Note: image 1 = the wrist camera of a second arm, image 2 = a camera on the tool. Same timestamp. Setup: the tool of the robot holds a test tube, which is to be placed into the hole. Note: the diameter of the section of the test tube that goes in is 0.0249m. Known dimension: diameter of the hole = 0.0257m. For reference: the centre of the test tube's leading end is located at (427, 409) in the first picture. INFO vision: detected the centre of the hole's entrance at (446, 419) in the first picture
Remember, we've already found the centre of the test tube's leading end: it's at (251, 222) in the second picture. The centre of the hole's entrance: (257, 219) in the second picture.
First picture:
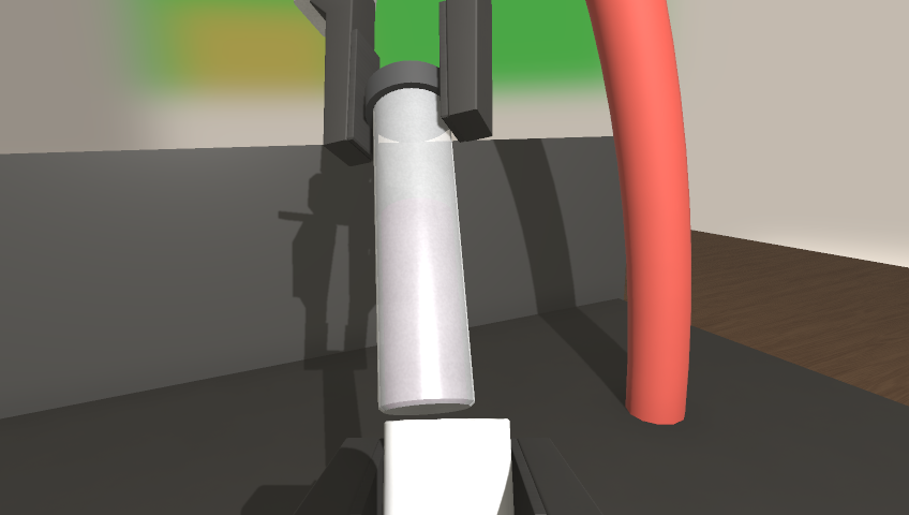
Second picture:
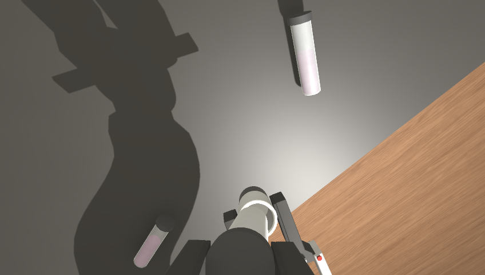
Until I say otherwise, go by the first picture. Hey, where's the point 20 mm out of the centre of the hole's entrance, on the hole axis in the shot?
(445, 341)

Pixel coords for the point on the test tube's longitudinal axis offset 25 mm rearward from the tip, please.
(422, 316)

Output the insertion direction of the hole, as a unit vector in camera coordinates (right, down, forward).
[0.02, 0.96, -0.28]

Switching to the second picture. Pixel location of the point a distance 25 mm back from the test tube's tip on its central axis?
(249, 229)

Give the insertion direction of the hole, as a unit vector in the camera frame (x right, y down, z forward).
[0.01, 0.02, 1.00]

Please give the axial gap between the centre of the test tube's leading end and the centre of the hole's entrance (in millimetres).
2.6

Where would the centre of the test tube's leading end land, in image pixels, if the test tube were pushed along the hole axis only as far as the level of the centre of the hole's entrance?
(251, 221)

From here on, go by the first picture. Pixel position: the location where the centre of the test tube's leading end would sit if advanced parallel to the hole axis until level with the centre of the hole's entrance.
(427, 420)

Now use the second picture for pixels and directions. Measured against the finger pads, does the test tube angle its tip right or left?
Right

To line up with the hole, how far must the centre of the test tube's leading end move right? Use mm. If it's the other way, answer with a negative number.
5.1

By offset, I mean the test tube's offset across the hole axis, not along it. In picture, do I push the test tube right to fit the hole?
Yes

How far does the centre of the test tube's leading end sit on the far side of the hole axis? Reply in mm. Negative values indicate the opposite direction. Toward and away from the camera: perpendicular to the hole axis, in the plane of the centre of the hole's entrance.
0.5

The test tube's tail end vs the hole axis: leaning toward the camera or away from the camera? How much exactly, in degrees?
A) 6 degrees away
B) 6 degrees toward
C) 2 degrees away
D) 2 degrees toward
B

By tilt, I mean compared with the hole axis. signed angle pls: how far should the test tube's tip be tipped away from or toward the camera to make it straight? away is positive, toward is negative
-6°

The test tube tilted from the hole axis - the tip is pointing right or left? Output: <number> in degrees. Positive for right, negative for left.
4

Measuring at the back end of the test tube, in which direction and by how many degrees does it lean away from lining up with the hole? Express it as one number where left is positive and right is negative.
+4°

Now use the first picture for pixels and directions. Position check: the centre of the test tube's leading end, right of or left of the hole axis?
Left

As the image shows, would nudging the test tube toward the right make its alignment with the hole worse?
No

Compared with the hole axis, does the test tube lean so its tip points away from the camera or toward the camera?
Toward

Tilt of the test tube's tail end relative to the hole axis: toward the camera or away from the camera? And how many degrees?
6 degrees away
